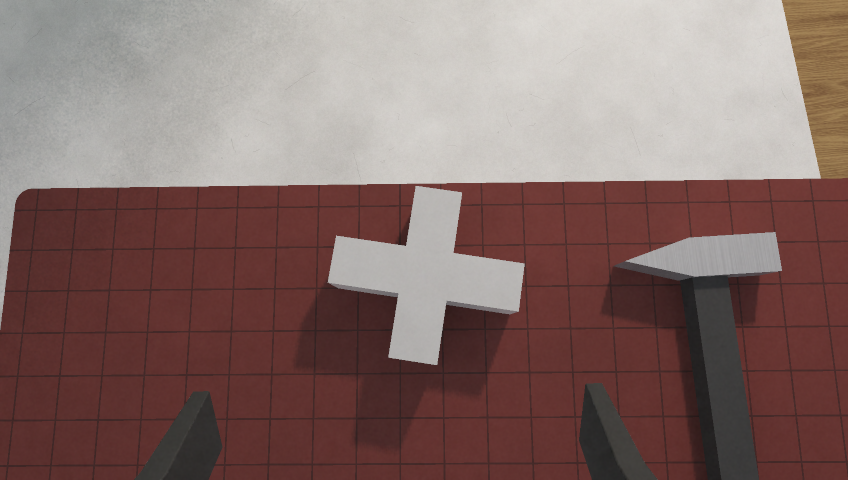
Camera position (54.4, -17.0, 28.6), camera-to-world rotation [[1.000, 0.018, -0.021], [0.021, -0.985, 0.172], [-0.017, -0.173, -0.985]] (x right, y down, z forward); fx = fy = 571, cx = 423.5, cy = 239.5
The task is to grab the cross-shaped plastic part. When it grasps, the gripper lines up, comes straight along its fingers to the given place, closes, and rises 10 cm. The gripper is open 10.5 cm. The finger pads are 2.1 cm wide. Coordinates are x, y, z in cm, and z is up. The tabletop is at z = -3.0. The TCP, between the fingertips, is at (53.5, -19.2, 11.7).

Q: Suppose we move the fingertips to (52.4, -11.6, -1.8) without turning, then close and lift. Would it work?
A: No.

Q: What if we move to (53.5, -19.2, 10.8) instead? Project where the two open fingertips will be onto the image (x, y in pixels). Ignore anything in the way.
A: (227, 416) and (574, 409)

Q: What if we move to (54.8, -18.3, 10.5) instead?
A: (276, 386) and (617, 379)

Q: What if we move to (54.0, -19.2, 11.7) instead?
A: (235, 419) and (601, 411)

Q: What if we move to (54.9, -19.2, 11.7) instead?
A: (266, 421) and (633, 414)

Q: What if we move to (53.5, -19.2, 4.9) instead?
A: (278, 397) and (539, 392)

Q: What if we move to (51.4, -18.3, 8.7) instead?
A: (191, 380) and (498, 374)

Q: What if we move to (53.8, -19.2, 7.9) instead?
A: (265, 405) and (564, 399)
